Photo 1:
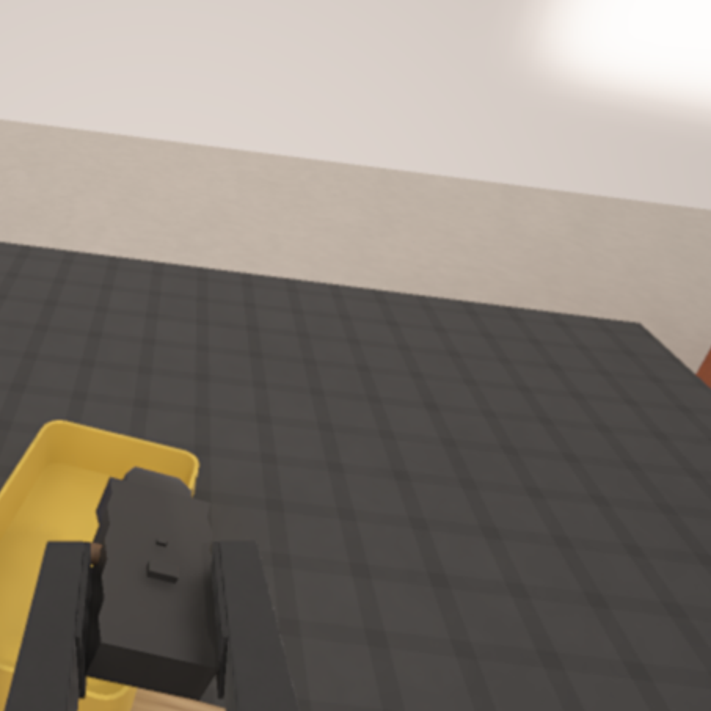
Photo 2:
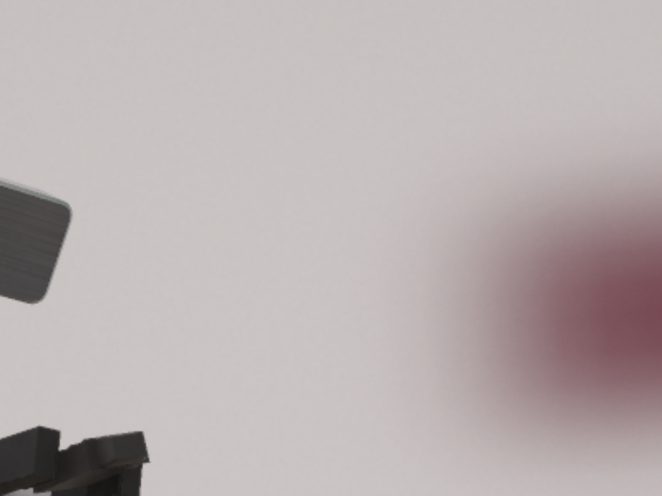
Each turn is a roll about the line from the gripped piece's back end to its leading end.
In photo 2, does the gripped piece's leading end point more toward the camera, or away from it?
Toward

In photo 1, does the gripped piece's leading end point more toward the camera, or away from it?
Away

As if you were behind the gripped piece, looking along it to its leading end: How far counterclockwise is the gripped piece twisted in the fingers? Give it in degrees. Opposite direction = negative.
-19
